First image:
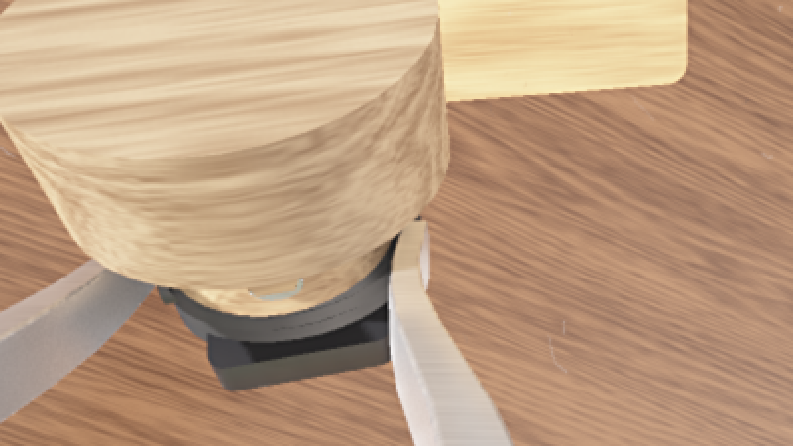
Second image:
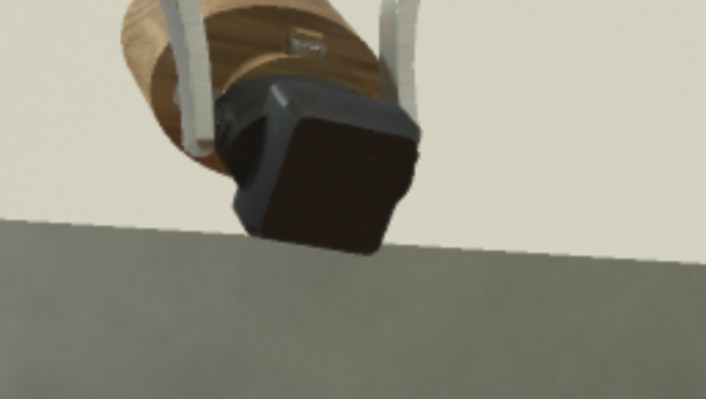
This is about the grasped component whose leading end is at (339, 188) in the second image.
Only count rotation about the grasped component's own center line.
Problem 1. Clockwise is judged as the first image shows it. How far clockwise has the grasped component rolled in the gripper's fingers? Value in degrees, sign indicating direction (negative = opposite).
-12

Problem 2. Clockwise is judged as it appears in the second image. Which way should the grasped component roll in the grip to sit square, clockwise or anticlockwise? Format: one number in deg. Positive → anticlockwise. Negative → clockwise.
12

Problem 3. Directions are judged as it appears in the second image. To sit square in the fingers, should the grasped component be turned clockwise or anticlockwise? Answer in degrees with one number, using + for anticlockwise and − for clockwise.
12

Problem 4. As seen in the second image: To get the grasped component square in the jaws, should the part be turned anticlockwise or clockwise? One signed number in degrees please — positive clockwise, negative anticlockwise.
-12
